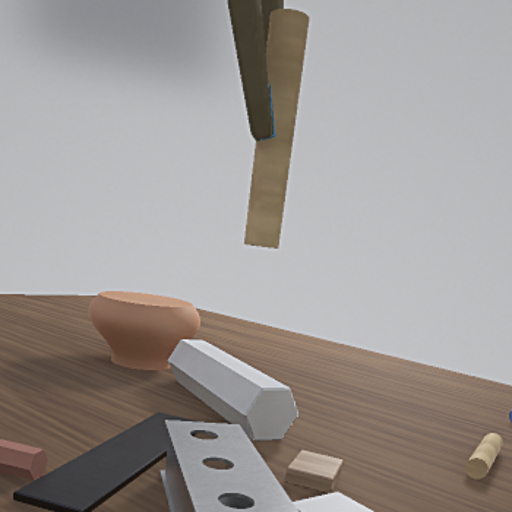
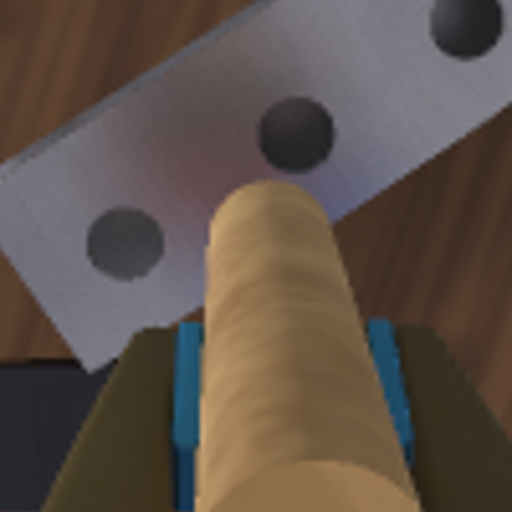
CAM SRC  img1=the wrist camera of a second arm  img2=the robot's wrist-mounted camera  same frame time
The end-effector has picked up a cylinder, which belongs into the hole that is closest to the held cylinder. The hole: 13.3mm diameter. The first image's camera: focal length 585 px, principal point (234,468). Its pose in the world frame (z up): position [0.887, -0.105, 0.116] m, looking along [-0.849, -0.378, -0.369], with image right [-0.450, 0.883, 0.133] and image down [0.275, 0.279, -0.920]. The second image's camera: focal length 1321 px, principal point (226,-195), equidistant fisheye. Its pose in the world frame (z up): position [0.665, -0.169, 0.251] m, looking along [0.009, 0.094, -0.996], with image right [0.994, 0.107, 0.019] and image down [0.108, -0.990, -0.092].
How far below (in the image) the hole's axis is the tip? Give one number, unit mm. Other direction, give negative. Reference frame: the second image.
-2.3
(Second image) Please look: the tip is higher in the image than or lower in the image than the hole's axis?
Higher
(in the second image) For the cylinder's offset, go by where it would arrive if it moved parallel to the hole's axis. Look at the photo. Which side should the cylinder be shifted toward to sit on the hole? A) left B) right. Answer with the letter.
B
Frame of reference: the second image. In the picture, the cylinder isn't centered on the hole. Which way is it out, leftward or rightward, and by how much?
Leftward, 9.0 mm
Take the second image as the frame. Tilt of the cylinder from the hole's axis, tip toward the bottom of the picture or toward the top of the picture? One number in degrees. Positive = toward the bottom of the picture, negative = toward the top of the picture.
-1
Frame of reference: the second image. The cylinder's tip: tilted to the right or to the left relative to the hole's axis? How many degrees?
Right, 1°
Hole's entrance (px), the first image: (218,463)
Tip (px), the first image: (261,246)
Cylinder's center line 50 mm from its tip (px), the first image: (280,90)
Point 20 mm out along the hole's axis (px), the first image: (224,417)
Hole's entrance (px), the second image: (296,135)
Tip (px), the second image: (270,239)
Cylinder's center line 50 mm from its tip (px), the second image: (293,420)
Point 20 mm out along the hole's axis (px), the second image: (306,155)
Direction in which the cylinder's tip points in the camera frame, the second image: [0.00, 0.07, 1.00]
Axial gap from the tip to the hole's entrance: 84.8 mm
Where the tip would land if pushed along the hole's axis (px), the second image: (244,122)
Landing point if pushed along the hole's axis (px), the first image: (231,458)
